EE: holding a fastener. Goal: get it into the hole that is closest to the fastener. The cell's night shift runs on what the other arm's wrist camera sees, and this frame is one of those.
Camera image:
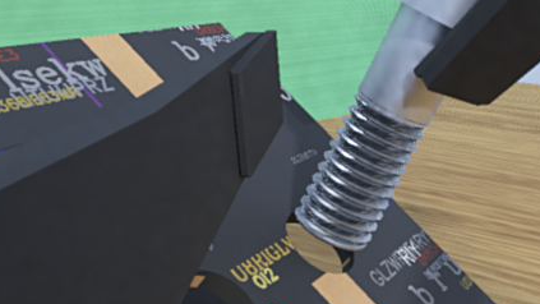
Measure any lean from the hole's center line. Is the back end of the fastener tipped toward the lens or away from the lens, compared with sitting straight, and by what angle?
Away from the lens, 11.6°
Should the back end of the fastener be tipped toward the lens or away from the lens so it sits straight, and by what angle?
Toward the lens, 11.6°
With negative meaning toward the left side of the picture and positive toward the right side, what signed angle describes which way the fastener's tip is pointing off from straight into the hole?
+13.7°
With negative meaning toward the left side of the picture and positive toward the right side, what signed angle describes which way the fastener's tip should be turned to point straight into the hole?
-13.7°
